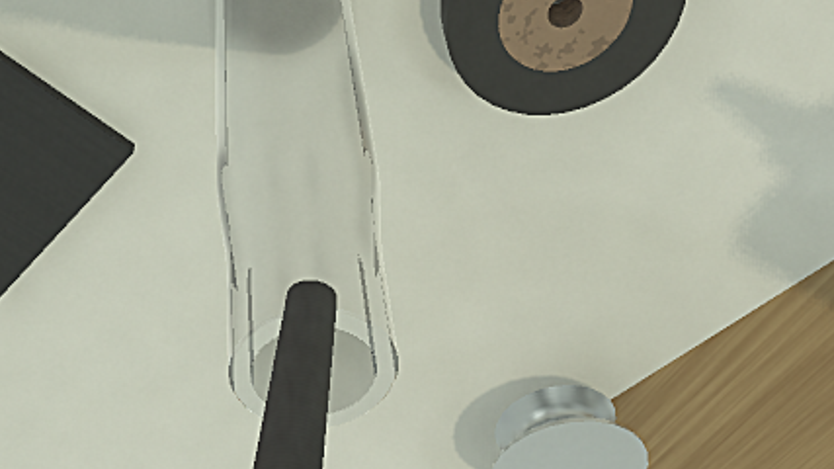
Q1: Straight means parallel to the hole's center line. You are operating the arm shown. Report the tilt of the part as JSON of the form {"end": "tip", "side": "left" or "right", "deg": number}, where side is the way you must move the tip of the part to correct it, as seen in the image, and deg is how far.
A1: {"end": "tip", "side": "left", "deg": 9.7}
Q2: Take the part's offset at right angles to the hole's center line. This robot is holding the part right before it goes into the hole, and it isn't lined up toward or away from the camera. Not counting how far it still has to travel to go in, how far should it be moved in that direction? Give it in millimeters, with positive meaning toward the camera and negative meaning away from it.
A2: -21 mm
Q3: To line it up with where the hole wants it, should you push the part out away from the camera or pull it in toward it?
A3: Push out
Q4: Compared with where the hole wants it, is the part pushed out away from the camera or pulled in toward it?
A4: Pulled in
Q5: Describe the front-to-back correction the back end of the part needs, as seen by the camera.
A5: Leaning toward the camera
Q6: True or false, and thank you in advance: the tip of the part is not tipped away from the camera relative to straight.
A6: True
